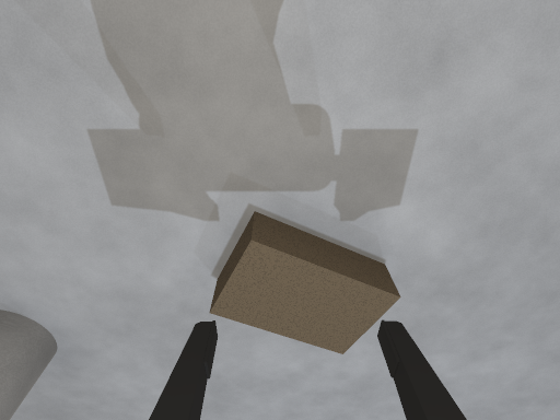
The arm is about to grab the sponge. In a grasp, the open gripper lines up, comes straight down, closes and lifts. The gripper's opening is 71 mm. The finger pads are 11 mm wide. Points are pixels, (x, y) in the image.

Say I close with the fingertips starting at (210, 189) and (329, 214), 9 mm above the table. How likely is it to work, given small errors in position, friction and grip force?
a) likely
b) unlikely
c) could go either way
b
